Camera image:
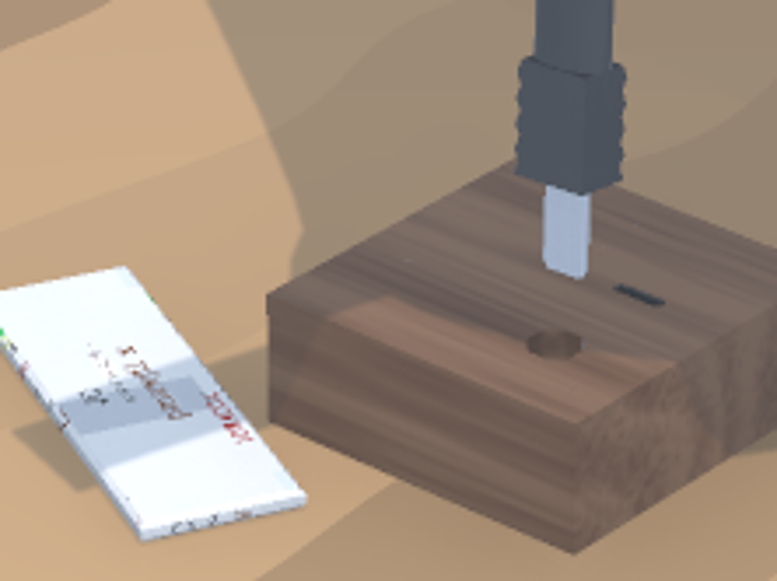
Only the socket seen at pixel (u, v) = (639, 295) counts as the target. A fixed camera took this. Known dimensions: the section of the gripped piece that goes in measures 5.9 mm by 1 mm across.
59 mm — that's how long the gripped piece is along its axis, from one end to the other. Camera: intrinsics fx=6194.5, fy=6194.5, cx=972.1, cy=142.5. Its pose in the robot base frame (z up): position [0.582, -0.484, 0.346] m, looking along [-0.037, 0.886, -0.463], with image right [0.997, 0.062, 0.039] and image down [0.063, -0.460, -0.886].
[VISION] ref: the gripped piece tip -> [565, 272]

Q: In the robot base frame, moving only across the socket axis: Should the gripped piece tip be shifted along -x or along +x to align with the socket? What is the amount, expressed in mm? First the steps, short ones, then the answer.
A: Move right ≈ 8.1 mm, along [0.99, 0.11, 0.00]
Move to the far side ≈ 4.7 mm, along [-0.11, 0.99, 0.00]
x: 8.1 × 0.99 + 4.7 × -0.11 = 7.5 mm
Answer: +x, 7.5 mm

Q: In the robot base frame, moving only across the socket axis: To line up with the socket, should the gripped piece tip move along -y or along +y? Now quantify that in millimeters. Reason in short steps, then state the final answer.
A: Move right ≈ 8.1 mm, along [0.99, 0.11, 0.00]
Move to the far side ≈ 4.7 mm, along [-0.11, 0.99, 0.00]
y: 8.1 × 0.11 + 4.7 × 0.99 = 5.5 mm
Answer: +y, 5.5 mm

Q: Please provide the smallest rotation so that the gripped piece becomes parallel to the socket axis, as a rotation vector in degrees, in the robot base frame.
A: [7, -1, 0]

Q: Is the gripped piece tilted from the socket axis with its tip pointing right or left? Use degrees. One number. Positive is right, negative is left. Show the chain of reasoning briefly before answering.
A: Tip at [565, 272]
20 mm back along its center line: [571, 98]
If it were straight, that would be at [566, 108]
The difference has a component of 4.5 px right
At about 9.37 px/mm, that's 4.5 / 9.37 = 0.5 mm
Its back end leans asin(0.5 / 20) = 1° that way, so its tip points left
Answer: -1

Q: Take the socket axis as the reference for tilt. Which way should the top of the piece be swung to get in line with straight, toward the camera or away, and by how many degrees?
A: Toward the camera, 7°

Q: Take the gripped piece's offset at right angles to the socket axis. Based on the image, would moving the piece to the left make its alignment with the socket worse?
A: Yes

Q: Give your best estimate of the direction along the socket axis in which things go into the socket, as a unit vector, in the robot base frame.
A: [0.00, 0.00, -1.00]

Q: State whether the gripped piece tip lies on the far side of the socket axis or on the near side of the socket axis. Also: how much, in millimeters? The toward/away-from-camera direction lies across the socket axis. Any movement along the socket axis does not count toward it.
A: Near side, 4.7 mm

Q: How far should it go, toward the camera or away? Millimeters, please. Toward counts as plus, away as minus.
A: -4.7 mm

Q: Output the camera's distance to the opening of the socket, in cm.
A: 67.9 cm

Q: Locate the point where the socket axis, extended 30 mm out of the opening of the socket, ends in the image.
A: [643, 50]

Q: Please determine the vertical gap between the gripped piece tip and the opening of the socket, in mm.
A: 5.4 mm

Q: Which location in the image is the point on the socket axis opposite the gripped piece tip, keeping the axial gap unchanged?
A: [639, 252]

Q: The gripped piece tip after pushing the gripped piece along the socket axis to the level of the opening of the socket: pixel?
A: [564, 315]
